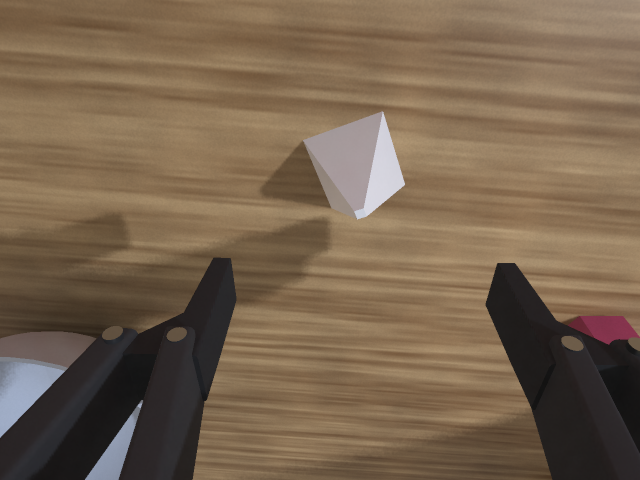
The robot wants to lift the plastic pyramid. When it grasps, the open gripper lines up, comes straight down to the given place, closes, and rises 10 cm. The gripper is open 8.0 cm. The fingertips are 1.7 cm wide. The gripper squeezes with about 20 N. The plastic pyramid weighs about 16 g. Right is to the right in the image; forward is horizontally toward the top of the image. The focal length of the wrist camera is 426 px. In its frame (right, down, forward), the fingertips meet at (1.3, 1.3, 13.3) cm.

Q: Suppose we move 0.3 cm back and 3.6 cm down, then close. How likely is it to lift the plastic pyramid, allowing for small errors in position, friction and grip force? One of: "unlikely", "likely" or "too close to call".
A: unlikely

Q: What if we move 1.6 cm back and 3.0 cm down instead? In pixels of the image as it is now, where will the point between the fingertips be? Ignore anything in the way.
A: (355, 265)

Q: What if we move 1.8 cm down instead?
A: (358, 250)
